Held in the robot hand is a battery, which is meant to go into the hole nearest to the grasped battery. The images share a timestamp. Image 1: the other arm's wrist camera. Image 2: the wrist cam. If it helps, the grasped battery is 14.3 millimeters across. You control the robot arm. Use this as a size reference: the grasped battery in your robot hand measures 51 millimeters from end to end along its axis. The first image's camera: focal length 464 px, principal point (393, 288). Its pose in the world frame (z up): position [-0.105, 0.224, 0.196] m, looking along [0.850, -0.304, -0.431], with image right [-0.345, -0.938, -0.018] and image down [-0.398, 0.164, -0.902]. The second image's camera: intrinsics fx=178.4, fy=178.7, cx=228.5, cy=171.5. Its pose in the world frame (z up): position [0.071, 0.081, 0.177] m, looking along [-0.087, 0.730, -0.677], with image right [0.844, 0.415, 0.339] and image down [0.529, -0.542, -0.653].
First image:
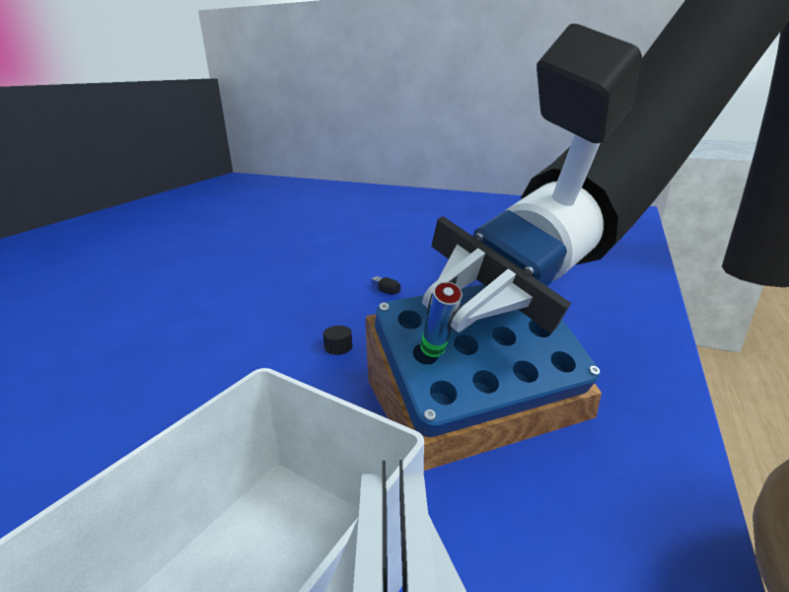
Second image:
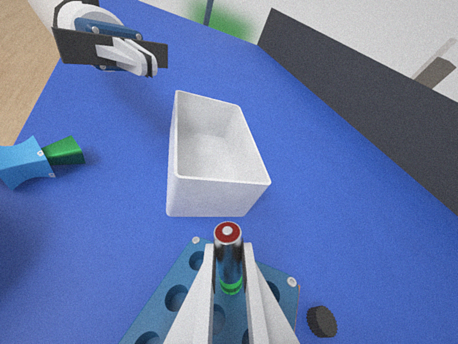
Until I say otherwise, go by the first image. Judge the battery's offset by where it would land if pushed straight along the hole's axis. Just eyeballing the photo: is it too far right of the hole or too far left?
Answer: It's too far right.
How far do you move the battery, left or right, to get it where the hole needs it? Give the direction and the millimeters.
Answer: 2.7 mm left
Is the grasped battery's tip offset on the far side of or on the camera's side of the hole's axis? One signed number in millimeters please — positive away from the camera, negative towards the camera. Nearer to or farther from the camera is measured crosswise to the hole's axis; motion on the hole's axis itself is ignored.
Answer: +4.7
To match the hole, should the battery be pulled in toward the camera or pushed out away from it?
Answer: Pulled in
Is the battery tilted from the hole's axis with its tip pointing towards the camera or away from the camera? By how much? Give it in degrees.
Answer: Away, 5°
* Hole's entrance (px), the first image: (425, 353)
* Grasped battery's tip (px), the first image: (432, 346)
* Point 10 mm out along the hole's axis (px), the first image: (428, 343)
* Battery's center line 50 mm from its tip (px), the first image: (448, 292)
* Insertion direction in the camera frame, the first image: [-0.12, 0.68, 0.72]
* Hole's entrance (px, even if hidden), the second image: (231, 275)
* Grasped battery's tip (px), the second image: (231, 283)
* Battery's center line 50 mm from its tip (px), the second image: (227, 231)
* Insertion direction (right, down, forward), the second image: [0.01, 0.81, 0.59]
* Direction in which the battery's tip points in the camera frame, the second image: [0.04, 0.85, 0.53]
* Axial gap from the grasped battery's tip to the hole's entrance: 2.1 mm
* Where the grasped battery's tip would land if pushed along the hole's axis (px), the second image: (231, 284)
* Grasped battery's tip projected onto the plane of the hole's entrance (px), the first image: (432, 348)
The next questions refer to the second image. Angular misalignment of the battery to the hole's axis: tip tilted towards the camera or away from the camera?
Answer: Towards
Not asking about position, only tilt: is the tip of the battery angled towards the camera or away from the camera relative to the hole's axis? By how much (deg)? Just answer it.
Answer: Towards, 4°
